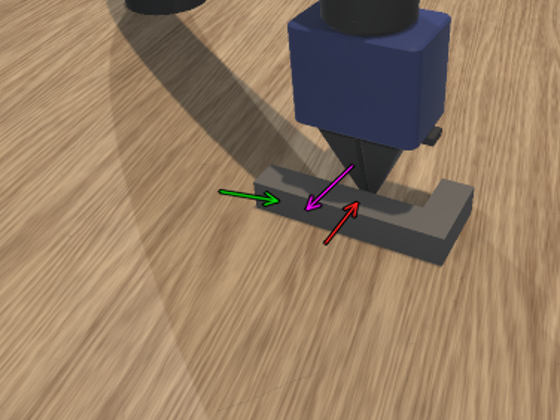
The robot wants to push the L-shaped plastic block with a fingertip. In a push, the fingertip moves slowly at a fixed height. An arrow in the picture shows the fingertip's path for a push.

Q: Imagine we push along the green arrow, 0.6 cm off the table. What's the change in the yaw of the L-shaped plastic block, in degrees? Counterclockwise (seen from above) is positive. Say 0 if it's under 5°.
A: 0
